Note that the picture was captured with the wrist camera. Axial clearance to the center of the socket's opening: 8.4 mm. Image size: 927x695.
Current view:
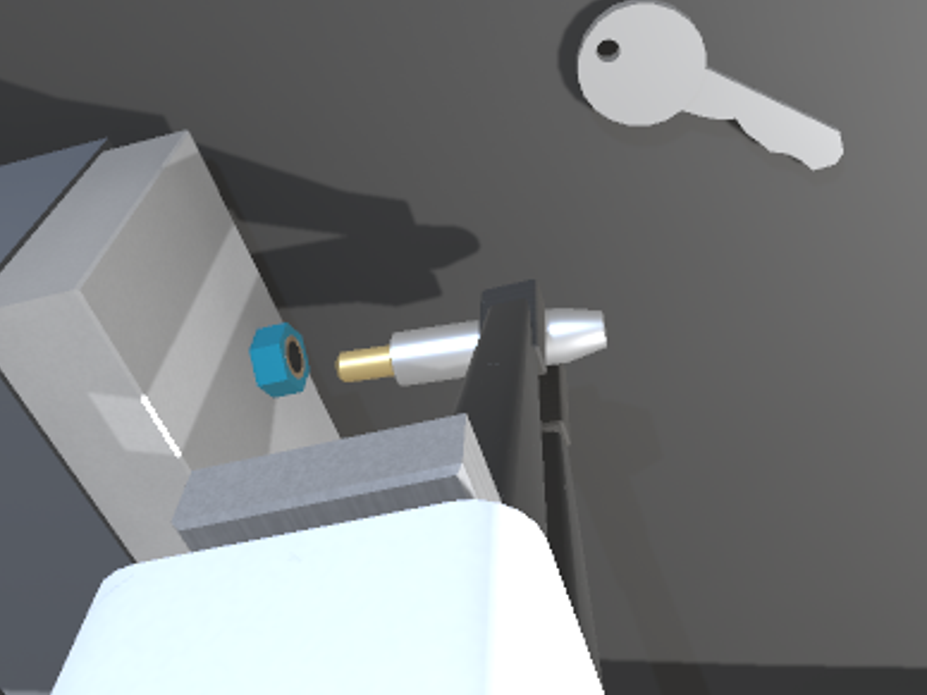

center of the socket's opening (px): (294, 357)
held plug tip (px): (339, 368)
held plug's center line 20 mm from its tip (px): (447, 352)
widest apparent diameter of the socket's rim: 33 px
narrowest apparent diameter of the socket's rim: 13 px
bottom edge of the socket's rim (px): (298, 373)
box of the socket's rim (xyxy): [287, 340, 301, 373]
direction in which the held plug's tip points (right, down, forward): [-0.98, 0.15, 0.12]
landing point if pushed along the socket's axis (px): (295, 377)
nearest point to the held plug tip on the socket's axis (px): (338, 347)
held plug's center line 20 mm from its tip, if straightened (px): (445, 344)
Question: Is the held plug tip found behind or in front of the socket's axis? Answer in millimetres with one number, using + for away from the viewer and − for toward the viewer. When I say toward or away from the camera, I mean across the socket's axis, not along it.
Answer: -1.6
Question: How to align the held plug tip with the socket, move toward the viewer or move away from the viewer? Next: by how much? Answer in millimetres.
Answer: 1.6 mm away
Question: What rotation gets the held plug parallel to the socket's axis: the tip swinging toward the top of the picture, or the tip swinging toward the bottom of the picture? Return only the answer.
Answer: down
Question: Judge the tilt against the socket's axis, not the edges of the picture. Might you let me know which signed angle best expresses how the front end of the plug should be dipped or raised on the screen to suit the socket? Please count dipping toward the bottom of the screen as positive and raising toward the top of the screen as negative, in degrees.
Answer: +4°
